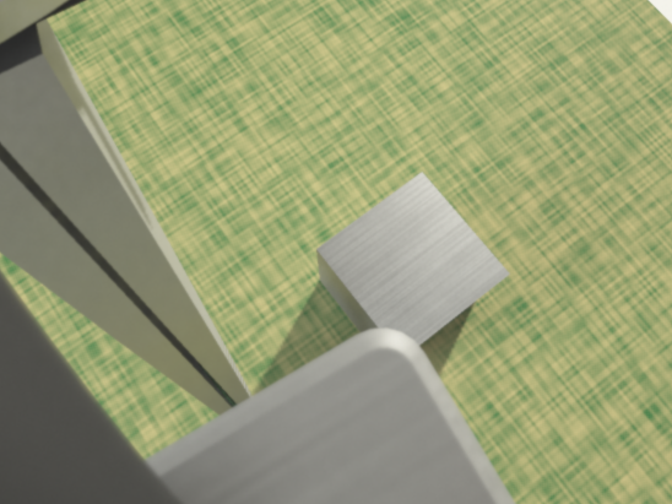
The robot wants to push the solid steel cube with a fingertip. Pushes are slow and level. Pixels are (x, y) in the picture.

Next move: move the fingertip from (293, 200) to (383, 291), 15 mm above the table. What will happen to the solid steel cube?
It slides, and turns counterclockwise by about 15° (seen from above).
